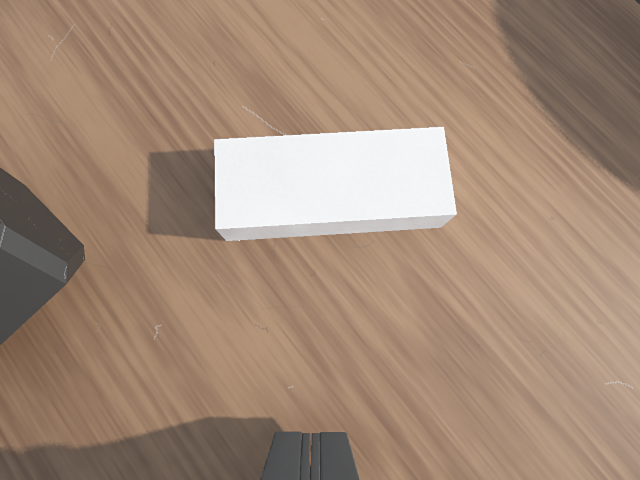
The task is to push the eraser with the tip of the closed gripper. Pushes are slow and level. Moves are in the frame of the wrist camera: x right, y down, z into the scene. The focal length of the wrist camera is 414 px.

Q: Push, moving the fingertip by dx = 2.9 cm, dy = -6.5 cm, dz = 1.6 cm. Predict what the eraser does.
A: It slides, and turns counterclockwise by about 30° (seen from above).

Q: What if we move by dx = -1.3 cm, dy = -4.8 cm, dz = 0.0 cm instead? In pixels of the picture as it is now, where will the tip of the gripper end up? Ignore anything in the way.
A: [255, 251]

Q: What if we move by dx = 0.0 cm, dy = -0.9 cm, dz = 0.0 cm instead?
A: [310, 422]
